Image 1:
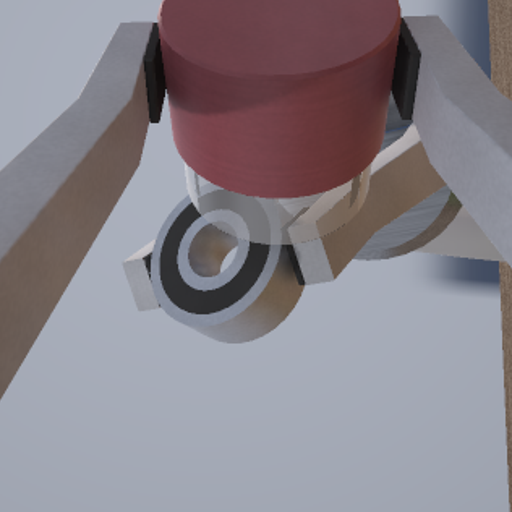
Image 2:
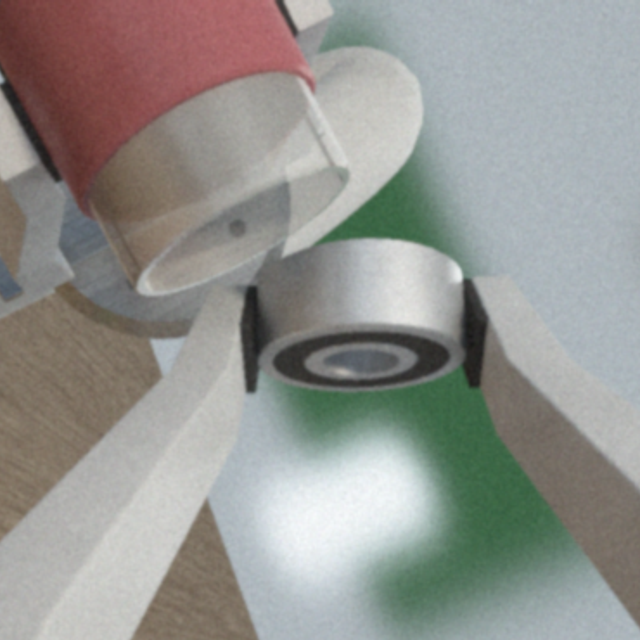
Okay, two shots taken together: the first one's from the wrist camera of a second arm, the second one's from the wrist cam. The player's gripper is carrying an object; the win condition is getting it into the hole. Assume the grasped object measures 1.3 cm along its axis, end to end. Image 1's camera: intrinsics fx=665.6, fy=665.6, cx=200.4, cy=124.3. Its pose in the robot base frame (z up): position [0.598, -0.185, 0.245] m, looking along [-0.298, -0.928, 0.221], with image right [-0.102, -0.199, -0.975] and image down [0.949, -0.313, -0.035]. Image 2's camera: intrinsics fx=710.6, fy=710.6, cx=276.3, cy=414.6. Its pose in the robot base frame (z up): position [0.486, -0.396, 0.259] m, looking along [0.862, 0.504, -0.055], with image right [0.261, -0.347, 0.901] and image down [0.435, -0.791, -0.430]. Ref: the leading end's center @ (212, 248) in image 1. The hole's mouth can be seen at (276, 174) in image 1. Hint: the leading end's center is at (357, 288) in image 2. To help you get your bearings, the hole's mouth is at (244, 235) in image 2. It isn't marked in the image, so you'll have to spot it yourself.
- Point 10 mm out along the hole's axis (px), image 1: (276, 207)
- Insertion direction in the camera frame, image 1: [-0.07, -0.75, -0.65]
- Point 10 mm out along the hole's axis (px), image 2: (275, 294)
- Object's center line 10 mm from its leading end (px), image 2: (359, 345)
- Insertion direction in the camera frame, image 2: [-0.47, -0.88, -0.01]
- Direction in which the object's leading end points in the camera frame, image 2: [0.00, -0.97, 0.25]
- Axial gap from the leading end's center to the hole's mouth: 14.3 mm
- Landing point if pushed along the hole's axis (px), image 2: (316, 211)
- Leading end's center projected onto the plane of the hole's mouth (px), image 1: (208, 203)

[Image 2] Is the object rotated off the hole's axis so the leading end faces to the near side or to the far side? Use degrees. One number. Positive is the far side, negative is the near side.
20.3

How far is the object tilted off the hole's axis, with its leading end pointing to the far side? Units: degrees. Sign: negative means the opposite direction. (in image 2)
20.3

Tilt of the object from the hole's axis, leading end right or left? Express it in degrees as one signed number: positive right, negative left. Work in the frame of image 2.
24.9

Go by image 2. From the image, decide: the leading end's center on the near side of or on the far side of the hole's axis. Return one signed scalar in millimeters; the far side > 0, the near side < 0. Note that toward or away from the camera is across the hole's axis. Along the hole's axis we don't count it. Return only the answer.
10.4

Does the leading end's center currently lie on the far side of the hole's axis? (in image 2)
Yes

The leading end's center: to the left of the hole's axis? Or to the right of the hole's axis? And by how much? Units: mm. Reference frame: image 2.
11.7 mm right

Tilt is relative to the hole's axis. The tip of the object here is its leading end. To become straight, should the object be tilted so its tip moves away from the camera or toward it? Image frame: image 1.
It should be tilted so its tip moves away from the camera.
